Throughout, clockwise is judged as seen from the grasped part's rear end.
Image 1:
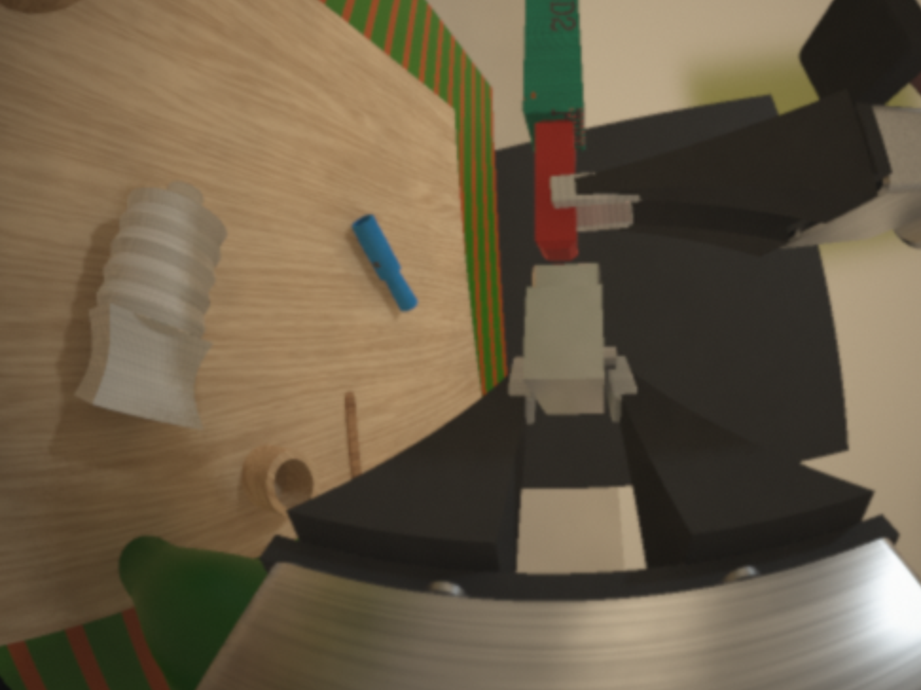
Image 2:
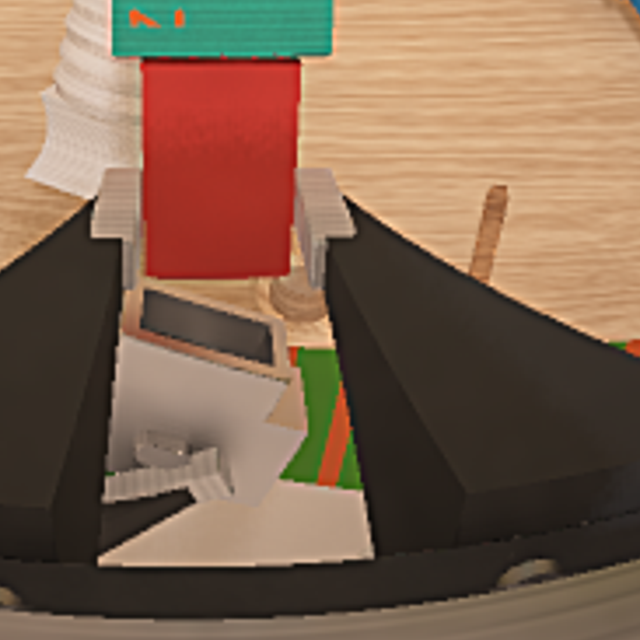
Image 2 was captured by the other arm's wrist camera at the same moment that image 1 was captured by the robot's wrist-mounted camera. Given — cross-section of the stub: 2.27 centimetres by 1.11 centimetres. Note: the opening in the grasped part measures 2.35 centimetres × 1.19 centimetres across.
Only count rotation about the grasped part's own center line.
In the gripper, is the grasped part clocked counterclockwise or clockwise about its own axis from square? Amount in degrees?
5.7 deg counterclockwise
